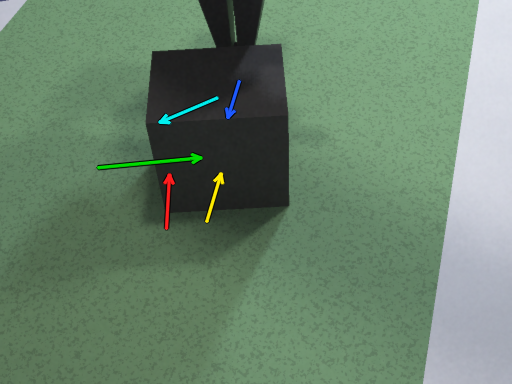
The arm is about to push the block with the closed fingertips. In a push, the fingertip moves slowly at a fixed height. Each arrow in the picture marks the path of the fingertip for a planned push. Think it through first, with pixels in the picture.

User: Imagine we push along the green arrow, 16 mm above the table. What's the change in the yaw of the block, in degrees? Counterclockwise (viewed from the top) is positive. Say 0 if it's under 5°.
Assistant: Center of mass: [222, 130]
Path: [98, 167] to [200, 157]
The line of the push goes through the center of mass.
That leaves almost no lever to turn it.
Answer: 0
